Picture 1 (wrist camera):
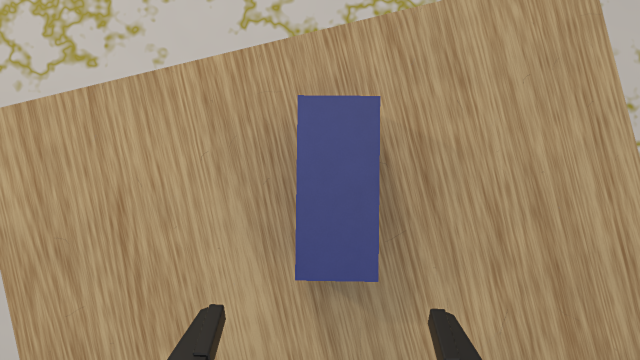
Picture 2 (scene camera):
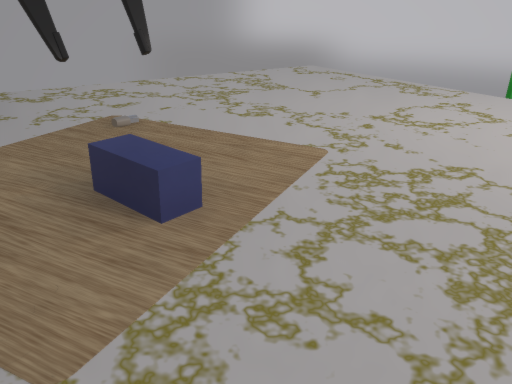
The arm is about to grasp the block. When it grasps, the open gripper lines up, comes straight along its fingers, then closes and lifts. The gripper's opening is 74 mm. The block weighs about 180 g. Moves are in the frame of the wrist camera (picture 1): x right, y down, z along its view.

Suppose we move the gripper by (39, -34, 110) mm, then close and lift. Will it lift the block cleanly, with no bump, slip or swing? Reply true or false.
false

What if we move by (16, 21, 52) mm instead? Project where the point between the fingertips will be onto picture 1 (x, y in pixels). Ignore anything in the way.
(358, 324)

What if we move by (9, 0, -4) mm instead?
(352, 317)
